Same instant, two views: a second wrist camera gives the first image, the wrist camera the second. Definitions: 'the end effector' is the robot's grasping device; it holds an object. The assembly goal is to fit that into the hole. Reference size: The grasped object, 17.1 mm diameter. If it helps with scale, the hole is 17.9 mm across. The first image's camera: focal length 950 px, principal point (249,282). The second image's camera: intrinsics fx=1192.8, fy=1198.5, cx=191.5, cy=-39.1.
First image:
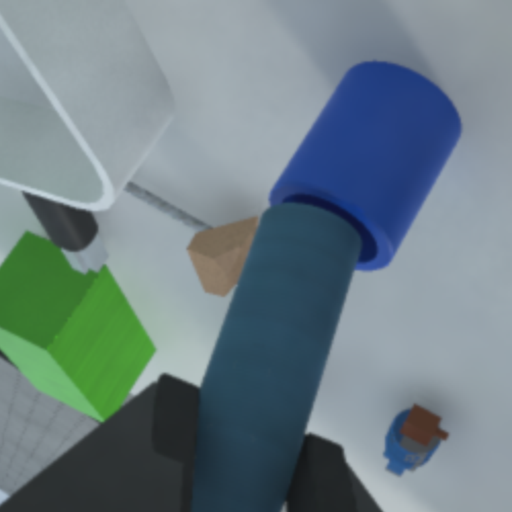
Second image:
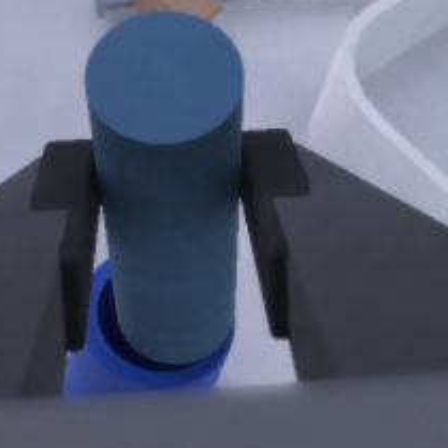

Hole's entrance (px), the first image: (328,229)
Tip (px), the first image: (310,233)
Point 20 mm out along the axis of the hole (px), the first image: (269,328)
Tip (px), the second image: (176,305)
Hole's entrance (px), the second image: (158,313)
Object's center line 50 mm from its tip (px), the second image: (166,114)
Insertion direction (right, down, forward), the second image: [-0.17, 0.70, 0.69]
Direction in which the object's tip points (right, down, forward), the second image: [0.01, 0.64, 0.76]
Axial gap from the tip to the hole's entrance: 2 mm
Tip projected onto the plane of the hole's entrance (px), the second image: (173,313)
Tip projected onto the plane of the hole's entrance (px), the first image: (317,222)

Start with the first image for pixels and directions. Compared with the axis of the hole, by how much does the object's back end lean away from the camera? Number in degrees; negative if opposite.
-4

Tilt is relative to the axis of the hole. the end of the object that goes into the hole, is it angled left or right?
left

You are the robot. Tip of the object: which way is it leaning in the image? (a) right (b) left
b

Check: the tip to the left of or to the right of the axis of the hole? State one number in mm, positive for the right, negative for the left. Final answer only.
-2
